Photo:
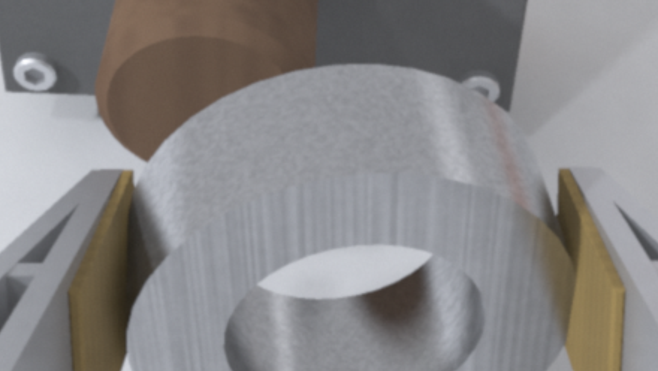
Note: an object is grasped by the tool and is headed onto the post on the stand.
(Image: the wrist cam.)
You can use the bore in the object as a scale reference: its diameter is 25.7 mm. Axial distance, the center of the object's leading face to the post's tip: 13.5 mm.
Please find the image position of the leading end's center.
(336, 220)
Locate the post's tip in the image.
(202, 110)
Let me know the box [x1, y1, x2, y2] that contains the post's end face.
[106, 36, 298, 178]
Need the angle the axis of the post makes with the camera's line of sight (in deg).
43
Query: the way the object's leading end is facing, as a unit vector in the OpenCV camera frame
[-0.12, -0.62, 0.77]
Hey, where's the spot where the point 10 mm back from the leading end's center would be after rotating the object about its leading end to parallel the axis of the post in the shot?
(335, 294)
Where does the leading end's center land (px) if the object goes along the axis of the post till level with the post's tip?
(339, 132)
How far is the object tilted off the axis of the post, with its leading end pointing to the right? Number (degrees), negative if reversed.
-8
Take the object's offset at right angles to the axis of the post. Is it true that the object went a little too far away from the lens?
Yes
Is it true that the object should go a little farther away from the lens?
No
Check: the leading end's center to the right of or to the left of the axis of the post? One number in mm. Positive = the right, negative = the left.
16
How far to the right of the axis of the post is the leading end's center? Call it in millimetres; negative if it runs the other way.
16
